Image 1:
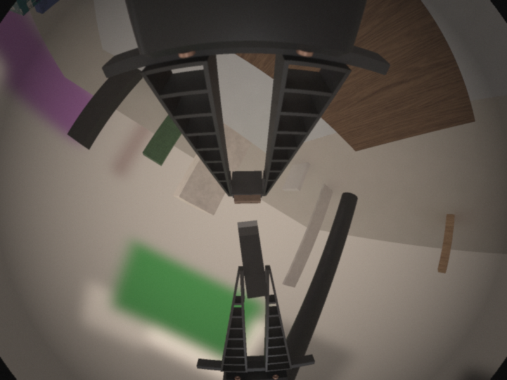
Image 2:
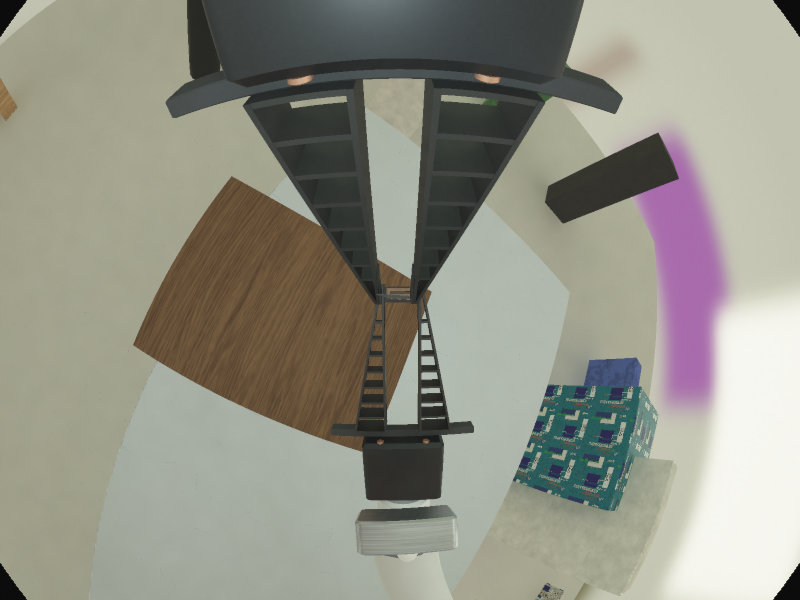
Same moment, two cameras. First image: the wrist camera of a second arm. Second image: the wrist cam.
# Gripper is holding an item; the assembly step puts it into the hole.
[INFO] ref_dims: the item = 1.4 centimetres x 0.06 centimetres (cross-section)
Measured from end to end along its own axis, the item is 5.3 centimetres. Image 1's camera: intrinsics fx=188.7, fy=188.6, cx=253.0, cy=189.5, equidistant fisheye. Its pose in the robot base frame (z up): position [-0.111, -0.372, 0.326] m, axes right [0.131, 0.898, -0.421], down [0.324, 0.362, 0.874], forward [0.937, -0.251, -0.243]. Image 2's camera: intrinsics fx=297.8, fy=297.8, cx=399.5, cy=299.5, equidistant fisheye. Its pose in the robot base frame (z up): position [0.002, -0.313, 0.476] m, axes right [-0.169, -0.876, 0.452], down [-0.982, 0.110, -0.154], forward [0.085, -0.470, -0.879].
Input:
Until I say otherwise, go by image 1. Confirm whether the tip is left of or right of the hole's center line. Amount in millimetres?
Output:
Left, 0.5 mm
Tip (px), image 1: (247, 221)
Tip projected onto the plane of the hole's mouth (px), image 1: (246, 200)
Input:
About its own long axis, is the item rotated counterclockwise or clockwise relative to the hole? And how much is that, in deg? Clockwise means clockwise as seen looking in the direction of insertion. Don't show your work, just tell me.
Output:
Clockwise, 4 degrees
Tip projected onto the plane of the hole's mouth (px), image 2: (402, 301)
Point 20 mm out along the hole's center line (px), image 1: (248, 229)
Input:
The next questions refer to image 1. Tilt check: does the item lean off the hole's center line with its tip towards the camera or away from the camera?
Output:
Away
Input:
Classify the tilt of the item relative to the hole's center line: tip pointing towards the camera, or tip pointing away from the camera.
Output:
Away
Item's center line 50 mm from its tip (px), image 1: (257, 292)
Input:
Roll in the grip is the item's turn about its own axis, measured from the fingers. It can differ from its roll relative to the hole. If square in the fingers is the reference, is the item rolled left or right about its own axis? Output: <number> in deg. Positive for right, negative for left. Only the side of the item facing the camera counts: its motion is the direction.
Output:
4
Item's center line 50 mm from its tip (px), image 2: (392, 295)
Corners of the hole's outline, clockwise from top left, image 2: (390, 291), (412, 291), (412, 293), (390, 293)
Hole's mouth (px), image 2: (401, 292)
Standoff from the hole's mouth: 15.1 mm
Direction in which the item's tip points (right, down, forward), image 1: [-0.14, -0.91, 0.38]
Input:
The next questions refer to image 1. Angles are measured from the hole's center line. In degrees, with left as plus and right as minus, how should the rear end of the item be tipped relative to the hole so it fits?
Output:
+6°
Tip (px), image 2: (402, 298)
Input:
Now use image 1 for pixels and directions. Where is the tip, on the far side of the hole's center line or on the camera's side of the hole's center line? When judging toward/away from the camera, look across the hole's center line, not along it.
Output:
Camera's side
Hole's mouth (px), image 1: (247, 202)
